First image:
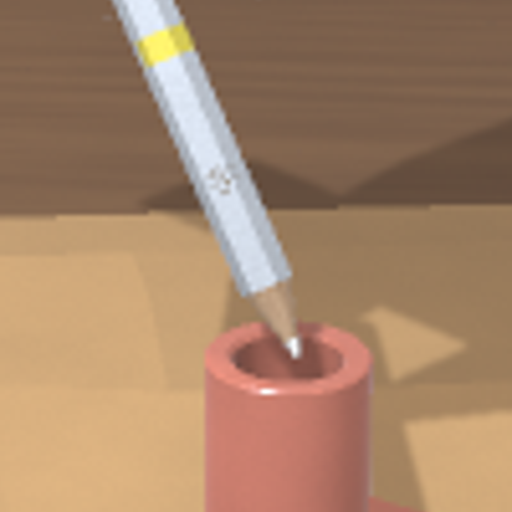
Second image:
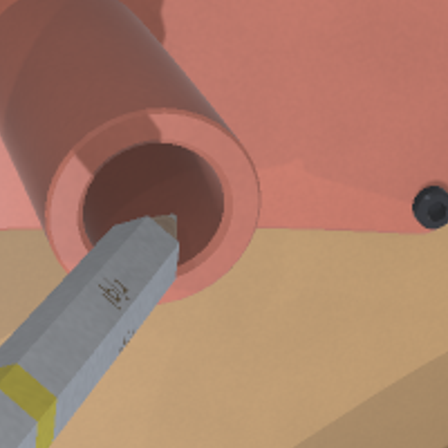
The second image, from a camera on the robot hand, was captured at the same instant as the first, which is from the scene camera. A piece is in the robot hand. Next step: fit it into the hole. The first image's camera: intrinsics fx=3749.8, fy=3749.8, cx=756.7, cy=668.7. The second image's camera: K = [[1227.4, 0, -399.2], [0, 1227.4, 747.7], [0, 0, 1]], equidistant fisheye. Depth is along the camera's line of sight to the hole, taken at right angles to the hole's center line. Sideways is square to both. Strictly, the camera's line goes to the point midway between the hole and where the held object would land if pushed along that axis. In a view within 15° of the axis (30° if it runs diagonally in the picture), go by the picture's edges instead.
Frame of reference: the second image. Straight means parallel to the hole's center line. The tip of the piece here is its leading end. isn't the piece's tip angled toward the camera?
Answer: no

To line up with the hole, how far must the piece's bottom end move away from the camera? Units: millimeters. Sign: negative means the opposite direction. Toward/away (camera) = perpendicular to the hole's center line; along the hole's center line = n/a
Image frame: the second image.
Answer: -1.2

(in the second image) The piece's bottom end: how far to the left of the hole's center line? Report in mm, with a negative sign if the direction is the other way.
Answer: -1.2

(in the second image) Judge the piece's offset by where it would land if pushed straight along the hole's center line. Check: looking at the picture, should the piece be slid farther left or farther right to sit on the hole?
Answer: Farther left
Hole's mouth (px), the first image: (288, 355)
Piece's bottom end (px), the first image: (298, 356)
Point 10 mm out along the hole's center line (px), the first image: (289, 287)
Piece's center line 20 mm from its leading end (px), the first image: (237, 217)
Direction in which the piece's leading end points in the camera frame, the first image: [0.38, 0.91, 0.14]
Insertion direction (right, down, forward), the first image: [-0.07, 0.86, 0.50]
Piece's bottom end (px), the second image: (173, 217)
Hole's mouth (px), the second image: (156, 212)
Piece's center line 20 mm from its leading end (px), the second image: (111, 291)
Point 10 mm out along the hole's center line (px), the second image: (187, 266)
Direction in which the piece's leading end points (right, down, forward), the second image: [0.61, -0.63, 0.48]
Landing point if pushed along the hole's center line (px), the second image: (172, 215)
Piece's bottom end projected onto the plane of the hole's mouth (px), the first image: (298, 359)

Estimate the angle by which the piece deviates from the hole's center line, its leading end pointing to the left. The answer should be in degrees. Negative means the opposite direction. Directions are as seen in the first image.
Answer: -24

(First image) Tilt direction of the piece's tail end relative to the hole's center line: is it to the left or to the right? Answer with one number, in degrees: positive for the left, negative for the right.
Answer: +24
